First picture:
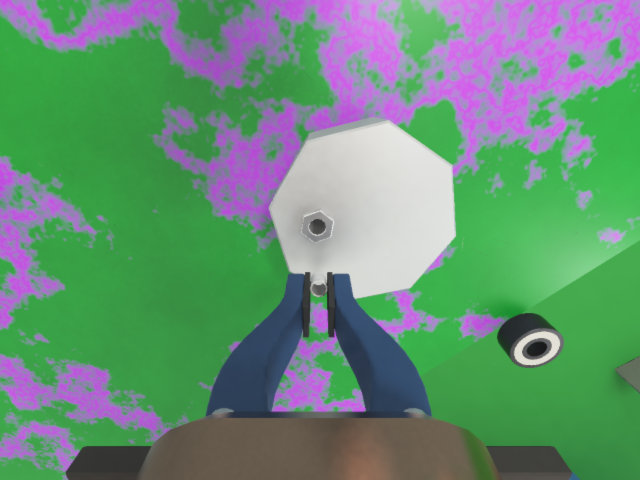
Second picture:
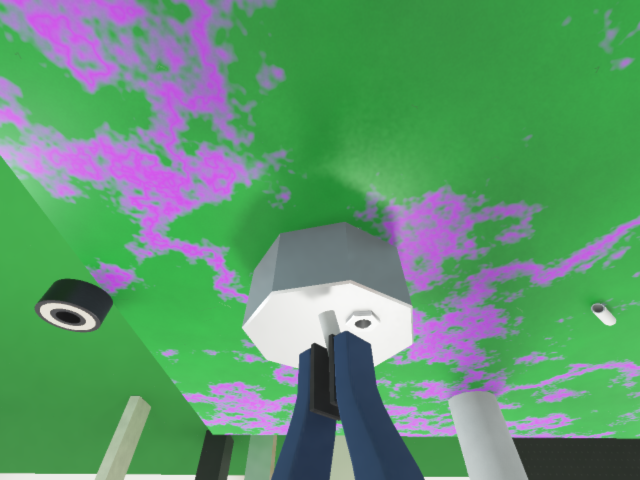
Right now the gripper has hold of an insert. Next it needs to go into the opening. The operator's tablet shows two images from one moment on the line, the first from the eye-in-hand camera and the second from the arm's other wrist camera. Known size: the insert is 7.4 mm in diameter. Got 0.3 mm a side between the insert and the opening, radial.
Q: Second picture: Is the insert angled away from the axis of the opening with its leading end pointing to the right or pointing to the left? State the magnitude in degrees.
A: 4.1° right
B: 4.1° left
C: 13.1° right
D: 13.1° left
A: D
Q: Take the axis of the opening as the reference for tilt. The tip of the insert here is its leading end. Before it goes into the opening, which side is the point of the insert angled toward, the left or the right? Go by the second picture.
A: It's angled toward the left.
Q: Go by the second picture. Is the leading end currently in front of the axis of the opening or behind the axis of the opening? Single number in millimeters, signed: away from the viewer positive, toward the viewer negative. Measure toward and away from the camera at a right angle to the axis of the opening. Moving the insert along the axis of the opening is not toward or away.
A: -19.2
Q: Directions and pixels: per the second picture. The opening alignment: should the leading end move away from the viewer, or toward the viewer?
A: Away
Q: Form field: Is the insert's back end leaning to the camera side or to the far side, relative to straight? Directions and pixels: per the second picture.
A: The back end leans 17.1° to the far side.
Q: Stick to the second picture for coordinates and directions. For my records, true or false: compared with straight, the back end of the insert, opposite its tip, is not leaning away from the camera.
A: False
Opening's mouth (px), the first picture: (317, 227)
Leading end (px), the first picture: (318, 279)
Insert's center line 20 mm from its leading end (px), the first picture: (318, 287)
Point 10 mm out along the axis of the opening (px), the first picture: (317, 235)
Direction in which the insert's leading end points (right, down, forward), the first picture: [-0.01, -0.05, 1.00]
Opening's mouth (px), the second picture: (363, 324)
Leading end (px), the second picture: (326, 313)
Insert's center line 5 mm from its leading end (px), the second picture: (329, 324)
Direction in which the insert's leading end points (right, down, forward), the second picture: [-0.25, -0.83, 0.50]
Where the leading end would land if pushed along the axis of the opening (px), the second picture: (326, 302)
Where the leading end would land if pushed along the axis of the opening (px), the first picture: (318, 273)
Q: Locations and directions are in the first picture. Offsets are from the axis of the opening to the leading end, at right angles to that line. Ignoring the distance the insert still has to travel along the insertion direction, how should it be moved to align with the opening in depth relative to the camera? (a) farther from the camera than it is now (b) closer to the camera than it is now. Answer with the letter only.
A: b
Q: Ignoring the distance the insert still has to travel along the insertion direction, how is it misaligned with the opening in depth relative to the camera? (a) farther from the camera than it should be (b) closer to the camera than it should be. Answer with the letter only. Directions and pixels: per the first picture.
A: a
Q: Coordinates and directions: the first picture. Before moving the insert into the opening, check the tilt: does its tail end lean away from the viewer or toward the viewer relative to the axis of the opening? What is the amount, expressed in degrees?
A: Toward, 21.5°
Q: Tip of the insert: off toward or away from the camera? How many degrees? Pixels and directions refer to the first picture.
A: Away, 21.5°
